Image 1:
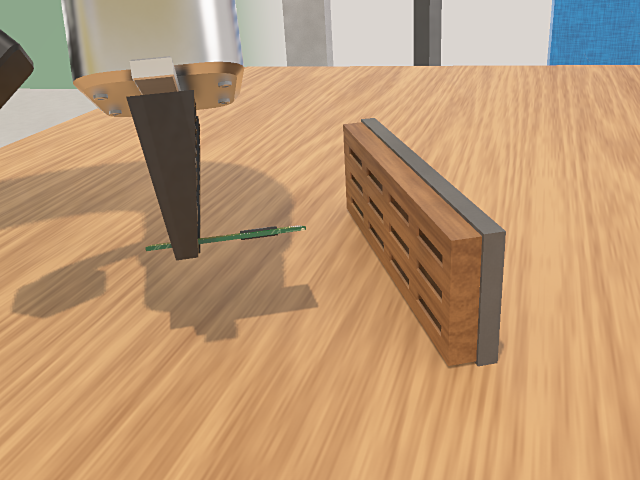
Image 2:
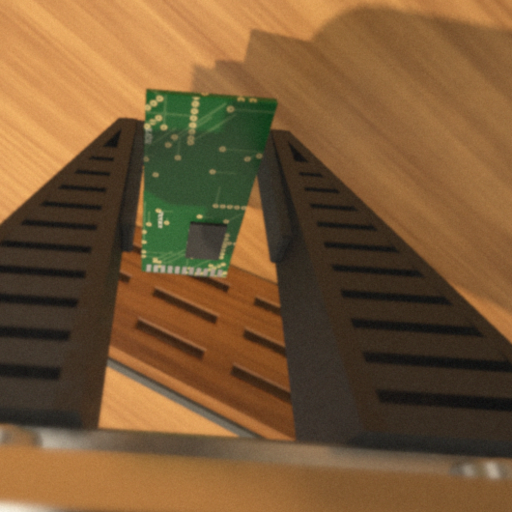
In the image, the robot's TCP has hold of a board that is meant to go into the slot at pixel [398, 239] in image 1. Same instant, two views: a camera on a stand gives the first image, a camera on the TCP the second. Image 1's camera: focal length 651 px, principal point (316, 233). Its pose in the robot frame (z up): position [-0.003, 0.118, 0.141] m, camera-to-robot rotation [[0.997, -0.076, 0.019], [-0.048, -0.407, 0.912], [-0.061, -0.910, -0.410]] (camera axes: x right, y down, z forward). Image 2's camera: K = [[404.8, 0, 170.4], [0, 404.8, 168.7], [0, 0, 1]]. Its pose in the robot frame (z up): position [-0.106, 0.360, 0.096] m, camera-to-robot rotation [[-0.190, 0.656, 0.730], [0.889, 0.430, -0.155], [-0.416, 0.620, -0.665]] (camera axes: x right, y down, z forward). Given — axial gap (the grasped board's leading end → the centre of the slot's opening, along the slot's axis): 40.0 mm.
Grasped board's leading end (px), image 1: (302, 227)
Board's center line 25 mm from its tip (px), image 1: (239, 235)
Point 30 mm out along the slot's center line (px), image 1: (328, 249)
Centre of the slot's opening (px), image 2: (184, 305)
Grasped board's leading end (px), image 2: (183, 272)
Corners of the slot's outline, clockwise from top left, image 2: (155, 287), (218, 315), (215, 323), (151, 294)
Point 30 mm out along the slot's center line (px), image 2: (192, 260)
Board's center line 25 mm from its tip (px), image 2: (192, 217)
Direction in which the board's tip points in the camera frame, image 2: [-0.06, 0.71, 0.70]
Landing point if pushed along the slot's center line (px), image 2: (174, 332)
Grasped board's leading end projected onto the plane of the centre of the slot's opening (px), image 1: (397, 214)

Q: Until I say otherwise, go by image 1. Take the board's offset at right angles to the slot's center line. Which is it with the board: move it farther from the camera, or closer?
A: Move it farther from the camera, 4.0 mm.

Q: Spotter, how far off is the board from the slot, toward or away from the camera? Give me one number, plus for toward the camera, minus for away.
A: +4.0 mm

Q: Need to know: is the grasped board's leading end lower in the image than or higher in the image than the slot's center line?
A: Higher

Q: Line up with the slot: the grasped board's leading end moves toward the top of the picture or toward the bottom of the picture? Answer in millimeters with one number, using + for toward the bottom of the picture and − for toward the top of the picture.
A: 10.3

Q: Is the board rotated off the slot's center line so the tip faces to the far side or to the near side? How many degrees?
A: 0 deg

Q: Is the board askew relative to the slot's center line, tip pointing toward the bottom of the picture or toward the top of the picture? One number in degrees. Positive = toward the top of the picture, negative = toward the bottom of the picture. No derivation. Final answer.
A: 0

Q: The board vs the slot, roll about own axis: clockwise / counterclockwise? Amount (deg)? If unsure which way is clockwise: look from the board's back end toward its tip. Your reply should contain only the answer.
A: Counterclockwise, 22 deg

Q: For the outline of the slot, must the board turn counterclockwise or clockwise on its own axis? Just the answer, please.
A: Clockwise
